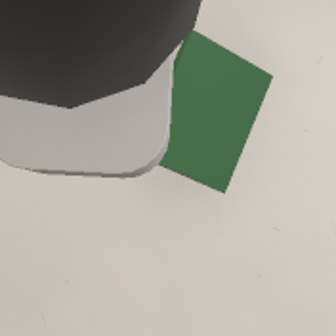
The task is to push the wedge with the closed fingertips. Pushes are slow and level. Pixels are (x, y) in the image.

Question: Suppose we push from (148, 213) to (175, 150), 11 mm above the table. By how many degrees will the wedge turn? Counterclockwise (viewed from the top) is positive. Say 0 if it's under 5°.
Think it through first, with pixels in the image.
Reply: In the image, it goes mostly up.
The center of mass is at (194, 108).
The push's line passes through the center of mass.
Pushing up, through the center of mass, slides it with almost no turn.
Answer: 0
